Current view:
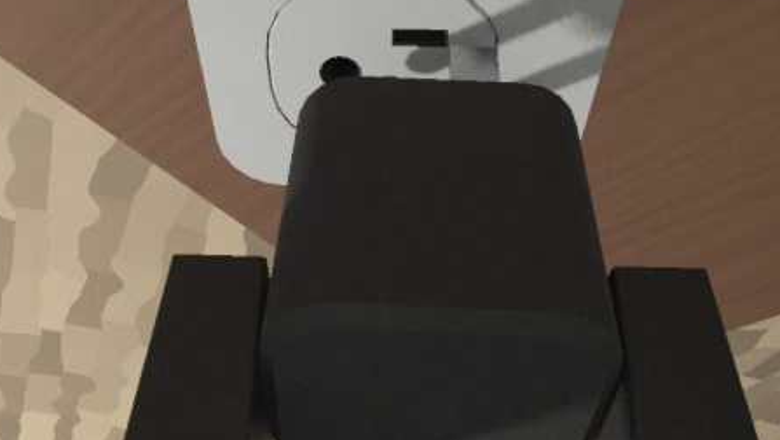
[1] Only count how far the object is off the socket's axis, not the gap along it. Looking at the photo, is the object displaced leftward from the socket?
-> No
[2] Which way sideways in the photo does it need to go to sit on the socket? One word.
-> left
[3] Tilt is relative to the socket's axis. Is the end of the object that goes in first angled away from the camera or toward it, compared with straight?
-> away
